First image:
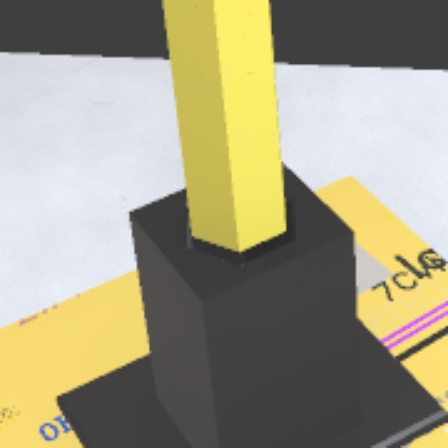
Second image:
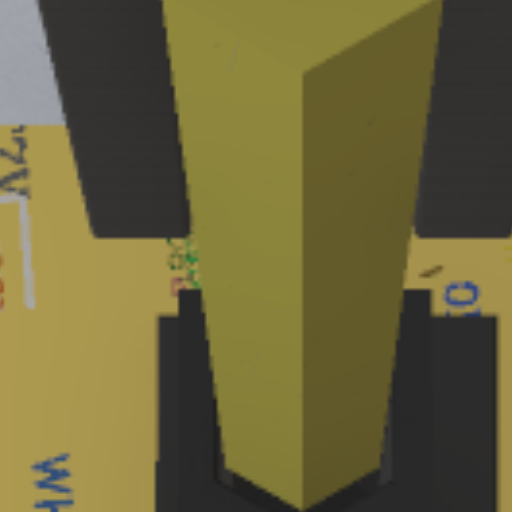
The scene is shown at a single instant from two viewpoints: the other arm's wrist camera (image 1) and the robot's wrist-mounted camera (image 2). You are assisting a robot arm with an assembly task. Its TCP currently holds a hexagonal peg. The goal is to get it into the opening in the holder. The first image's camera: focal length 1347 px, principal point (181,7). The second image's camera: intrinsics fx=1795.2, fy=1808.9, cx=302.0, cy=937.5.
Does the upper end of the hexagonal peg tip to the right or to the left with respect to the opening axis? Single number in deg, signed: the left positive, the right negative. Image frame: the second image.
0
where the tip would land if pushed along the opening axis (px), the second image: (302,427)
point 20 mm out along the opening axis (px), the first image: (230,134)
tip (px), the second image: (302,423)
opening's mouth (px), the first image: (239,221)
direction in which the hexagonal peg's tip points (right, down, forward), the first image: [0.10, 0.85, 0.52]
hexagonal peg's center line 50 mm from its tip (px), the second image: (302,219)
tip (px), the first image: (238,215)
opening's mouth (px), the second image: (305,428)
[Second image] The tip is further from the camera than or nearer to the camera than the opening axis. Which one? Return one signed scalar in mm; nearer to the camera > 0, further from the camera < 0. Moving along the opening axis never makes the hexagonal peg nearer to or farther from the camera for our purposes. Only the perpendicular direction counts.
-0.1
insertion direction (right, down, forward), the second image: [0.00, 0.05, 1.00]
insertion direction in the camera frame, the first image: [0.10, 0.85, 0.52]
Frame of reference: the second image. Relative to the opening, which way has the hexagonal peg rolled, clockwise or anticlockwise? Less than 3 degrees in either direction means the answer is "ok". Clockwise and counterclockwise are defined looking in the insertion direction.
ok
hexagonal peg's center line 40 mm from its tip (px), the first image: (220,32)
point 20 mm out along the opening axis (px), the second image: (304,362)
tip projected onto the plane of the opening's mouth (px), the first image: (239,222)
